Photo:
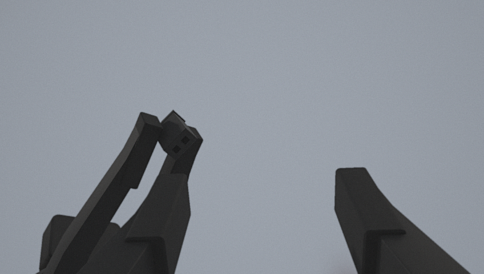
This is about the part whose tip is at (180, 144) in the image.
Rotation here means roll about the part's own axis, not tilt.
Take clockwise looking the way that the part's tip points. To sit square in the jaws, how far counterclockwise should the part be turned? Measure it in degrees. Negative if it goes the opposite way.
-24
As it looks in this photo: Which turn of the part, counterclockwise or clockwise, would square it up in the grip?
counterclockwise
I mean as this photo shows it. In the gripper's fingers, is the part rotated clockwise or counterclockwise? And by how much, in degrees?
24° clockwise
